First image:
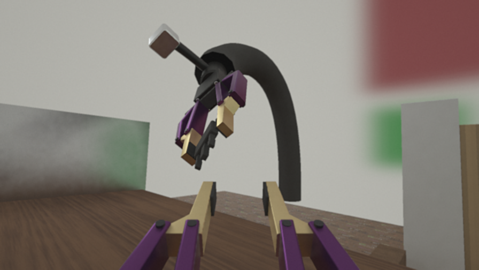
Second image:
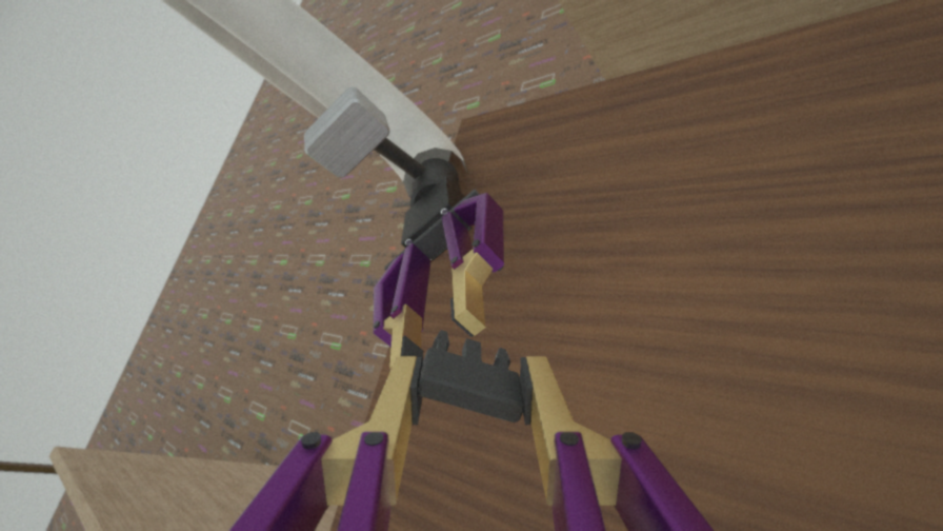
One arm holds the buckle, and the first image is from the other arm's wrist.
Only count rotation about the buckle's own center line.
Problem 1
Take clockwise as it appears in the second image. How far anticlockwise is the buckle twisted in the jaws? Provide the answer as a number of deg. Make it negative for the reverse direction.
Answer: -18
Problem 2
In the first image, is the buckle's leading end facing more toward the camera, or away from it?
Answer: toward
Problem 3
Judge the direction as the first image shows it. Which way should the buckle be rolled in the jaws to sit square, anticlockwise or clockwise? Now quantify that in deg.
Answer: clockwise, 18°
